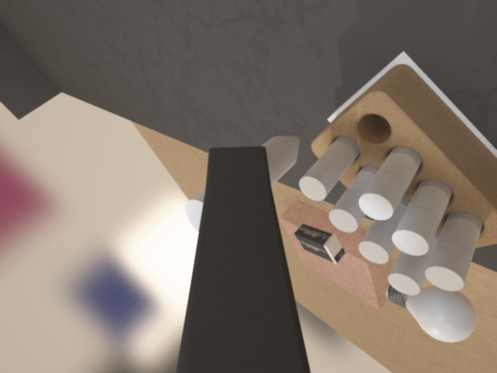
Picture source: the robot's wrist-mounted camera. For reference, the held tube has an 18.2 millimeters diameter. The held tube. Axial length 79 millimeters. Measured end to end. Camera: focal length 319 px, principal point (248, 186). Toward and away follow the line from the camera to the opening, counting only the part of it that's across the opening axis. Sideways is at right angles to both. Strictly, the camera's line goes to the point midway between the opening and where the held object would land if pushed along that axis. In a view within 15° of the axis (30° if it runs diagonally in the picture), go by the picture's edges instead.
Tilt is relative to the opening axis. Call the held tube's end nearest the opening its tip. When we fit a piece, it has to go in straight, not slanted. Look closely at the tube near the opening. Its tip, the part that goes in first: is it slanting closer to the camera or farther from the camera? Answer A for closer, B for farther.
B
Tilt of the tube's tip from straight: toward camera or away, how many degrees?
Away, 9.2°
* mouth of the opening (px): (372, 130)
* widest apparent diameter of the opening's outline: 35 px
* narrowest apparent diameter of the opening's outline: 29 px
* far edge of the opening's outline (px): (362, 140)
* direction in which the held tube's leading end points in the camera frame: [0.56, -0.49, 0.67]
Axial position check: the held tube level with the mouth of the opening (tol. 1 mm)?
no
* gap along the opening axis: 42.8 mm
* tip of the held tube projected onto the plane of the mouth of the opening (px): (331, 105)
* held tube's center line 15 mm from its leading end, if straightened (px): (281, 154)
